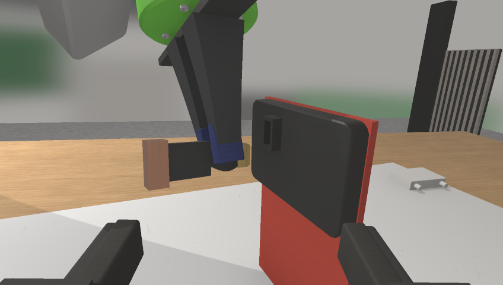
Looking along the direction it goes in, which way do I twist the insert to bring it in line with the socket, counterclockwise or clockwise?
Twist it 9.9° clockwise.

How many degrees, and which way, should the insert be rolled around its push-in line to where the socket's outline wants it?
9.9° clockwise.

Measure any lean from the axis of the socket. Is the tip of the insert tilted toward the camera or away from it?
away

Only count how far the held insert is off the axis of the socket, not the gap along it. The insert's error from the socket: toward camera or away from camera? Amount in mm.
Away from camera, 24.1 mm.

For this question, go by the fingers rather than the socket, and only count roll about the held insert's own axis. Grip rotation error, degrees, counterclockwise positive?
-11.6°

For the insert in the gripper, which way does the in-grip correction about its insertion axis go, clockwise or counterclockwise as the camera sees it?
counterclockwise

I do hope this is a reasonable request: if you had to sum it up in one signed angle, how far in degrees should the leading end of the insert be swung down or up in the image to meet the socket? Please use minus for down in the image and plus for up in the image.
+2.8°

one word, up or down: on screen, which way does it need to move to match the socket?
up

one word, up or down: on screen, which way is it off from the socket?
down

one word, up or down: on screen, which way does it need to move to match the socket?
up
